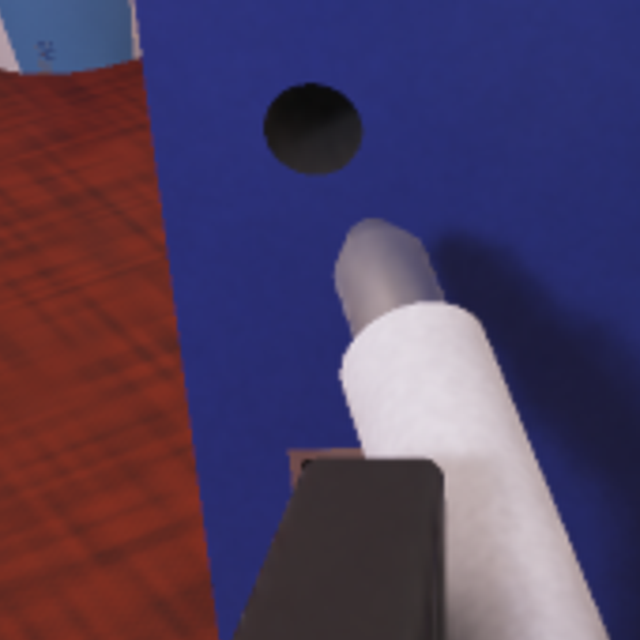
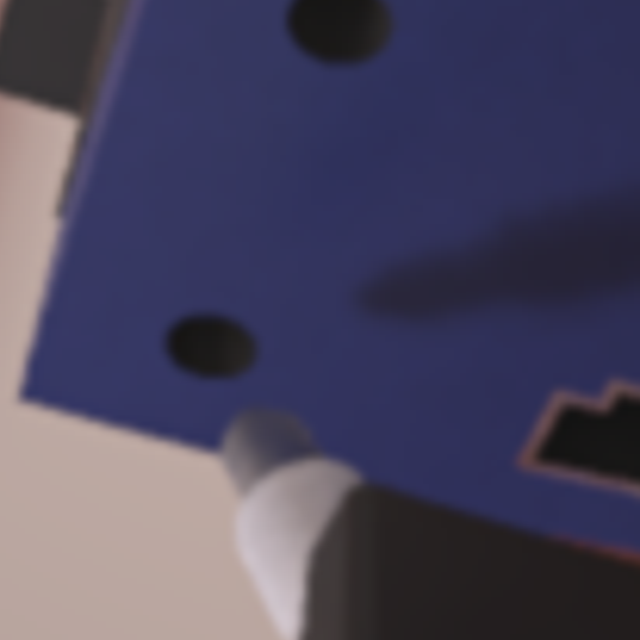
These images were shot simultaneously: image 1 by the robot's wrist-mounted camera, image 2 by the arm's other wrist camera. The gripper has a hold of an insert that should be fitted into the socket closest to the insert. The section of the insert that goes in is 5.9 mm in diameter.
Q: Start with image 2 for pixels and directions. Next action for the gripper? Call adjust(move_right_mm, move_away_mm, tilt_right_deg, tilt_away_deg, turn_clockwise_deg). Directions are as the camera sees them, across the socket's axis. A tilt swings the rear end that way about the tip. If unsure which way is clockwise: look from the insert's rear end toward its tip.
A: adjust(-3.4, 4.6, -19, 17, 0)
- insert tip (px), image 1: (369, 235)
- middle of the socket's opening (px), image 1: (313, 129)
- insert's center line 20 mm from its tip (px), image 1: (453, 467)
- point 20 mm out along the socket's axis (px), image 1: (257, 267)
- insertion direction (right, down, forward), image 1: [0.05, -0.27, 0.96]
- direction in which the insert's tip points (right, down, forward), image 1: [-0.31, -0.49, 0.82]
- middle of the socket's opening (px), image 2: (211, 347)
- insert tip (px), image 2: (252, 425)
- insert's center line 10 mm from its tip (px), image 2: (298, 508)
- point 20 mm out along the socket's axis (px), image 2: (180, 564)
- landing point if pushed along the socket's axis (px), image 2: (266, 308)
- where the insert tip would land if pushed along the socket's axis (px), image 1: (392, 161)
